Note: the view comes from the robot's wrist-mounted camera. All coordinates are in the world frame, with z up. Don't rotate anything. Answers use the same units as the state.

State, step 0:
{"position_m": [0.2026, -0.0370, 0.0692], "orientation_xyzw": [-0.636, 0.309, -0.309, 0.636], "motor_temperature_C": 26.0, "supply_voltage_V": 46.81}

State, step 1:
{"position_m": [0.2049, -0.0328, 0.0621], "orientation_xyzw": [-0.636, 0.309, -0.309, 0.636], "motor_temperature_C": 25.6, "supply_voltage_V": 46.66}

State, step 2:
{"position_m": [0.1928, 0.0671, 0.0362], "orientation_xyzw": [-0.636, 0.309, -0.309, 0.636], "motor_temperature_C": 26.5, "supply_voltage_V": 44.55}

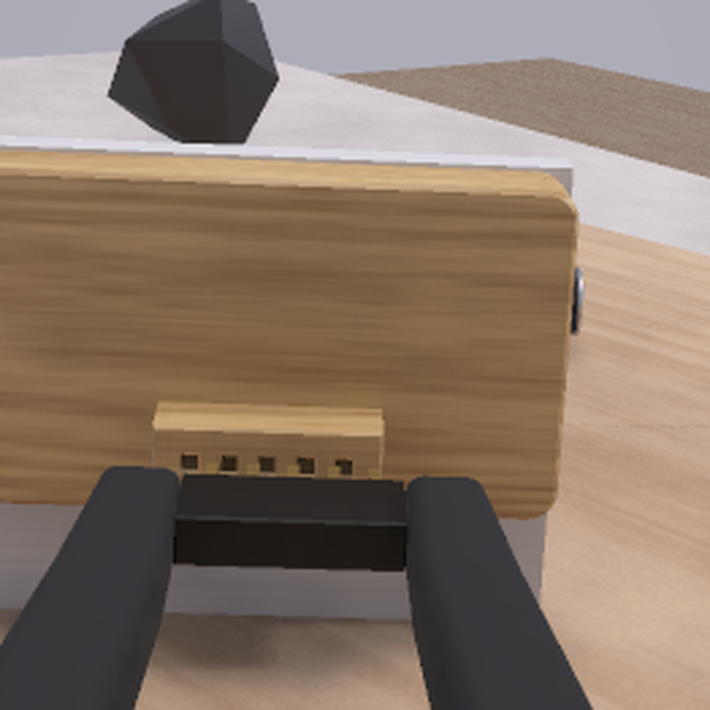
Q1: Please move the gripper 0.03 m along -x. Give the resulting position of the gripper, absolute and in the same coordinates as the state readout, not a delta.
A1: [0.1628, 0.0671, 0.0362]
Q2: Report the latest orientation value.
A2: [-0.636, 0.309, -0.309, 0.636]
